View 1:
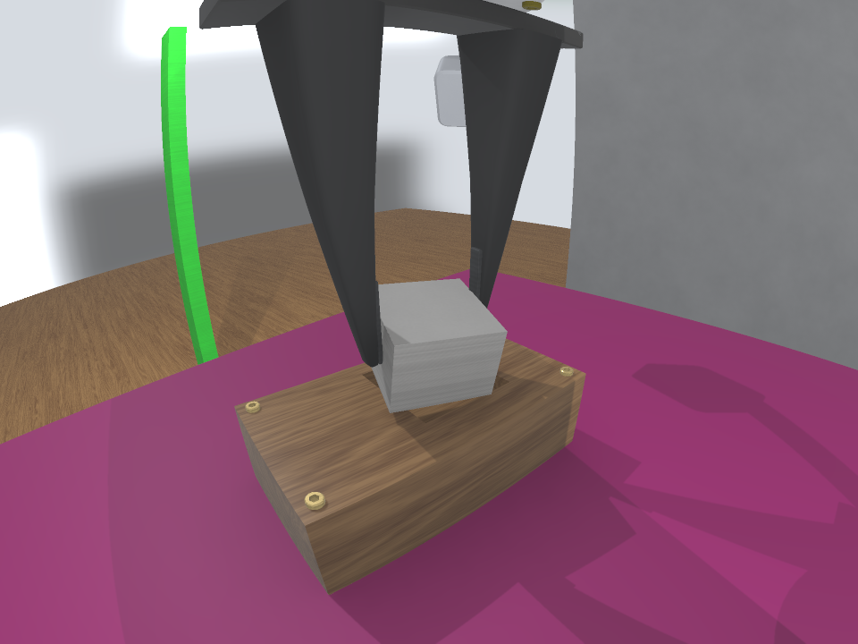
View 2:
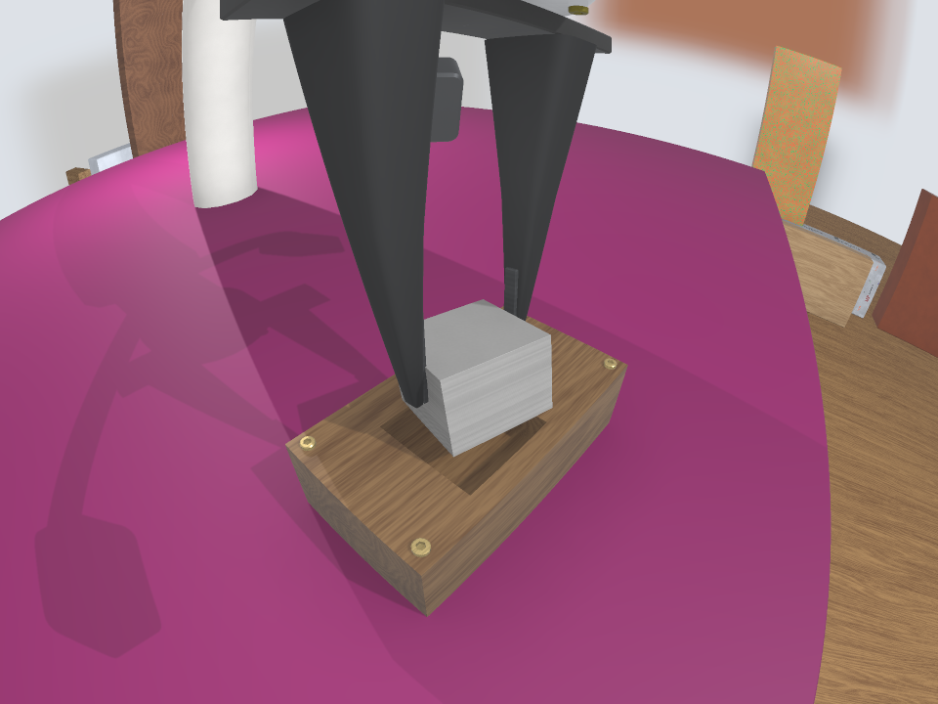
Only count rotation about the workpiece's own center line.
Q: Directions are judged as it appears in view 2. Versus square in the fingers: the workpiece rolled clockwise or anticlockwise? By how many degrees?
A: 18° clockwise

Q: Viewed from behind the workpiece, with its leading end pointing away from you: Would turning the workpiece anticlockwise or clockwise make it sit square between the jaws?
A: anticlockwise

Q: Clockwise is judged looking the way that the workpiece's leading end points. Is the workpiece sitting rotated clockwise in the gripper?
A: yes
